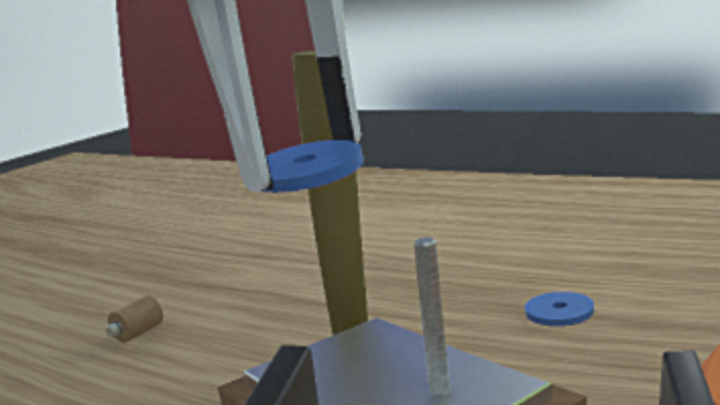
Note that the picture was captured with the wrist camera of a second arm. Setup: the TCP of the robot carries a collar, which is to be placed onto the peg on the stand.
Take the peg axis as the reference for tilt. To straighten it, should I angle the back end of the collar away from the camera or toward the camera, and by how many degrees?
Away from the camera, 4 degrees
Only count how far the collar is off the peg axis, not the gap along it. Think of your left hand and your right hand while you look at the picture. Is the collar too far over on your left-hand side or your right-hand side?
It's too far over on the left-hand side.
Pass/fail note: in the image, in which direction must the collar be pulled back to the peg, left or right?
Right
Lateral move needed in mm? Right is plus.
35 mm
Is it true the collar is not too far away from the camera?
Yes
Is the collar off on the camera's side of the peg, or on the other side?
the camera's side
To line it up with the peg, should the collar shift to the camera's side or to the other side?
the other side
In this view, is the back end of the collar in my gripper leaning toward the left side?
Yes
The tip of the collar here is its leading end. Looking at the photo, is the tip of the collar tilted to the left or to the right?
To the right.
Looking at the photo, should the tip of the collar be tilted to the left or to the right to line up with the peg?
To the left.
